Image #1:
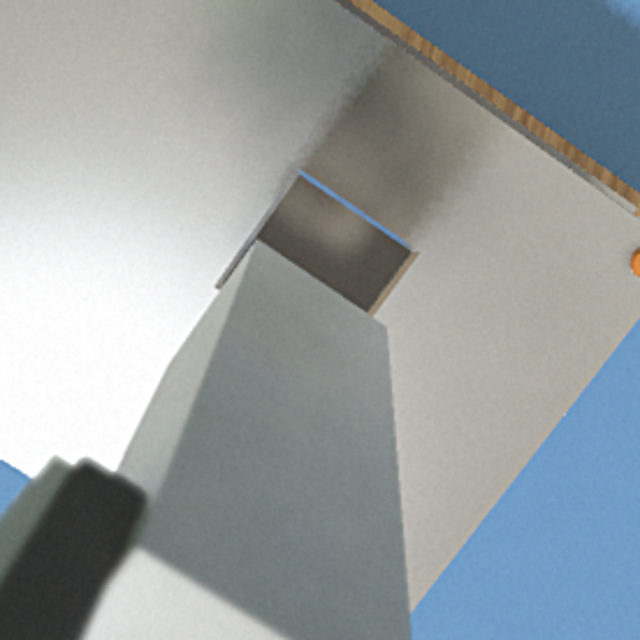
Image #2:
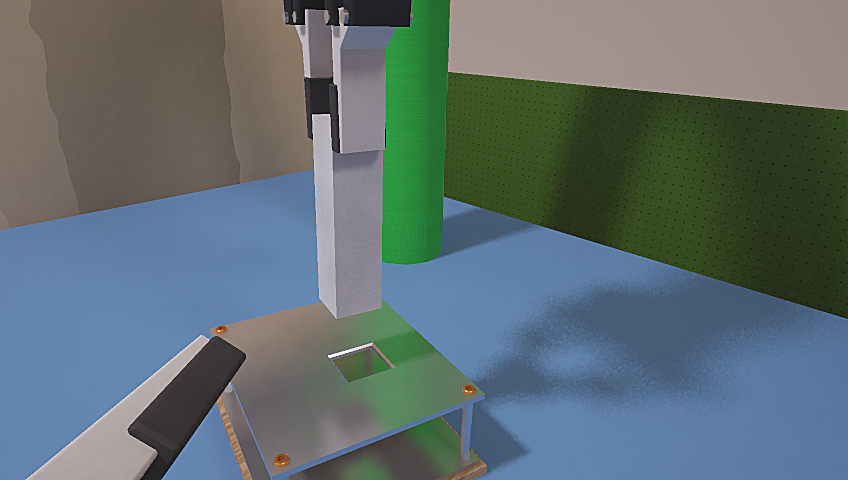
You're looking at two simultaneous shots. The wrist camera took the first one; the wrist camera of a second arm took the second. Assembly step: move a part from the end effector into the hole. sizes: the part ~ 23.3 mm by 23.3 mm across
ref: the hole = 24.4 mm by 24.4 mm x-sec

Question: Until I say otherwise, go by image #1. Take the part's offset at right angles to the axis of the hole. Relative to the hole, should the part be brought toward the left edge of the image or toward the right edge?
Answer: It should be brought toward the right edge.
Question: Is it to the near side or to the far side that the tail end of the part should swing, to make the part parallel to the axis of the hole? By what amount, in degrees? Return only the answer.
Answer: 0.5° to the far side
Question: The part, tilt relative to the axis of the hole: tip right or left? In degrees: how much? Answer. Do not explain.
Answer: 0.9° left
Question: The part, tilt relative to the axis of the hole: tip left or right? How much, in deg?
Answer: 0.9° left
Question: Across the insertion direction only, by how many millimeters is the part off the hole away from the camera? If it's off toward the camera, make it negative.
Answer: +3.3 mm
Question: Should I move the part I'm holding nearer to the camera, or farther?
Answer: I should move it nearer.
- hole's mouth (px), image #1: [317, 269]
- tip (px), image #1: [277, 345]
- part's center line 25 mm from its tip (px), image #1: [263, 408]
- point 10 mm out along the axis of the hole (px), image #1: [313, 284]
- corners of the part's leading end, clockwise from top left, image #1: [257, 238], [387, 326], [296, 447], [166, 363]
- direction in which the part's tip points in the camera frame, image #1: [-0.06, -0.19, 0.98]
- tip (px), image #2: [349, 303]
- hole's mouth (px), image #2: [360, 361]
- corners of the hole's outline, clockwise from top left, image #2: [330, 356], [371, 343], [392, 366], [348, 381]
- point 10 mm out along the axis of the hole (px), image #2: [360, 345]
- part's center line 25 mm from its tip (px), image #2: [349, 256]
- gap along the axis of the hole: 34.6 mm
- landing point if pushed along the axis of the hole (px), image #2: [351, 361]
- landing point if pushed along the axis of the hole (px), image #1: [294, 282]
